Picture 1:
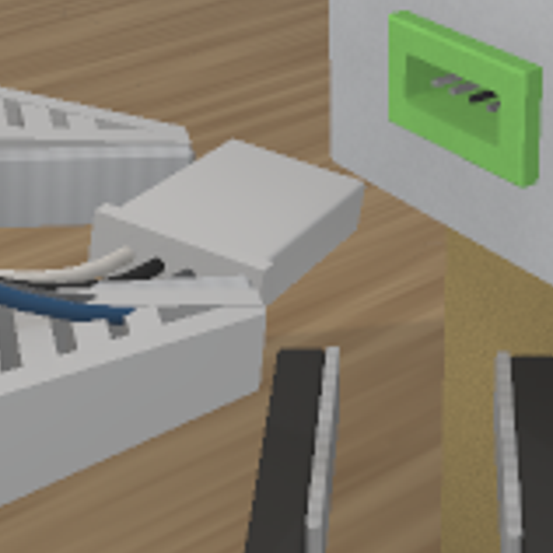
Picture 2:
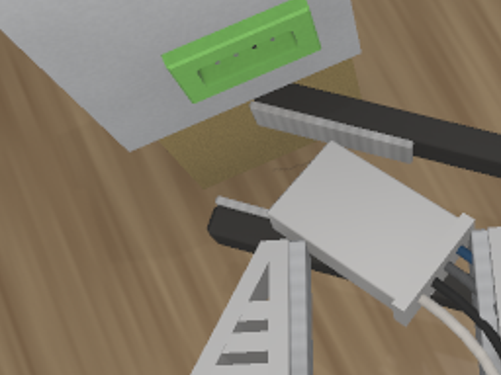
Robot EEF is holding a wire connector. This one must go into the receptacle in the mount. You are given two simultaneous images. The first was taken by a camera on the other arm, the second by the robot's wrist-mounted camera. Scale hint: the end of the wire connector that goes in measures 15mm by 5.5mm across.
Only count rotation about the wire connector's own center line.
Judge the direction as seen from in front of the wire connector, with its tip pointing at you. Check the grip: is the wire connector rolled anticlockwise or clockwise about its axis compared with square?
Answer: clockwise
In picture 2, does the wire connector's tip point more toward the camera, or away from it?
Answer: away
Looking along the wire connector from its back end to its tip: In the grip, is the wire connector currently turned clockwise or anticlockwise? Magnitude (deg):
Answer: 3 deg anticlockwise
